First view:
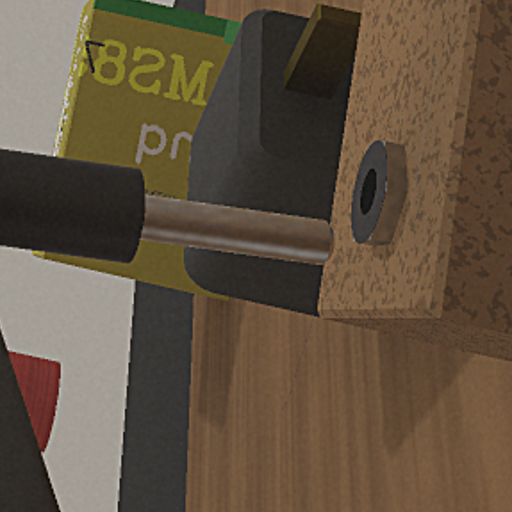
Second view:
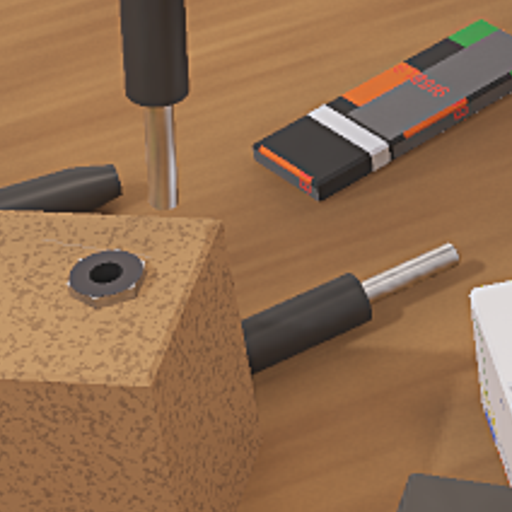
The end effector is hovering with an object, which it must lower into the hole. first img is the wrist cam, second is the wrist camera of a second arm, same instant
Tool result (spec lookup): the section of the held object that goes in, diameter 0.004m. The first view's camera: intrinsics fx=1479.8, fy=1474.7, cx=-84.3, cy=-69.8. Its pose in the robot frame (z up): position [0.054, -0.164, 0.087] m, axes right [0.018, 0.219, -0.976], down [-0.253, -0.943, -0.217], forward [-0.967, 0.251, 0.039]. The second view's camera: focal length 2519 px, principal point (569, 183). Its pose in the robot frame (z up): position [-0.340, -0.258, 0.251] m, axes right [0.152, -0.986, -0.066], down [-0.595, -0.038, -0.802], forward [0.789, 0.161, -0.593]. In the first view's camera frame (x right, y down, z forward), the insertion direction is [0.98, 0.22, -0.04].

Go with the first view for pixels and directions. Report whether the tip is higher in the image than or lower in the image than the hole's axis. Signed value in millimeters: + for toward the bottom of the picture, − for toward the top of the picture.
5.5

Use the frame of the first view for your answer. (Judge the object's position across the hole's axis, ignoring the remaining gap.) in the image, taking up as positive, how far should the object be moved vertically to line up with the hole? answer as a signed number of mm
+5.5 mm

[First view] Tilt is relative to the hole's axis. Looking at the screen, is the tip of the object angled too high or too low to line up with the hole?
Too high

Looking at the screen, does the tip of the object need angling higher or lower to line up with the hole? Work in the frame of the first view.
Lower

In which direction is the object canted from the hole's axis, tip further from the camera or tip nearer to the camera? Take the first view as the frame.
further

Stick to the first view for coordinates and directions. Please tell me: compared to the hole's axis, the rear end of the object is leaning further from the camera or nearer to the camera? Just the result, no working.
nearer

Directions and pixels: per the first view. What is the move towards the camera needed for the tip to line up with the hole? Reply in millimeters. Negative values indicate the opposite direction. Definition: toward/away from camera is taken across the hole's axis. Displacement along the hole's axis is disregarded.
-9.3

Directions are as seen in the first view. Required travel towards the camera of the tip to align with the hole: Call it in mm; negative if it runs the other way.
-9.3

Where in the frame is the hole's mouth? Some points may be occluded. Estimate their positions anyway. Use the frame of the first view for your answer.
(368, 191)

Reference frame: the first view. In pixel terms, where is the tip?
(328, 243)

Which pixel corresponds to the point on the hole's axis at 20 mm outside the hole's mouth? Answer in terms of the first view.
(164, 145)

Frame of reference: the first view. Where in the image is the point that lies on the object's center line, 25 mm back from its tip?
(55, 204)

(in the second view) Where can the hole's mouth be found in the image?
(105, 273)

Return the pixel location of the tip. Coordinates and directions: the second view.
(164, 205)

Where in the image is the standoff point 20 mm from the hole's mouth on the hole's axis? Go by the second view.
(79, 153)

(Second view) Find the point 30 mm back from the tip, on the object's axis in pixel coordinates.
(152, 11)

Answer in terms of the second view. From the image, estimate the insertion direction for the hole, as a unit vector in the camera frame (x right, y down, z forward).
[0.07, 0.80, 0.59]

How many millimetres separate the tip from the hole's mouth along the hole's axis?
5.4 mm

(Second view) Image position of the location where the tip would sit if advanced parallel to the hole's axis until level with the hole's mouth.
(170, 236)

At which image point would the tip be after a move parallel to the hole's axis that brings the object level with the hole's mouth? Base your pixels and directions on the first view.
(388, 256)

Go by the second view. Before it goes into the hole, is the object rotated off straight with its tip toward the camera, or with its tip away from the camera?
It's rotated with its tip toward the camera.

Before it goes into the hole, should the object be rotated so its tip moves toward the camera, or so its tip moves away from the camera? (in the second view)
It should be rotated so its tip moves away from the camera.

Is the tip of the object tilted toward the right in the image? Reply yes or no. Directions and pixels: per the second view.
no

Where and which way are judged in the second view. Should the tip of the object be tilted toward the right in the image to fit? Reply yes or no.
yes
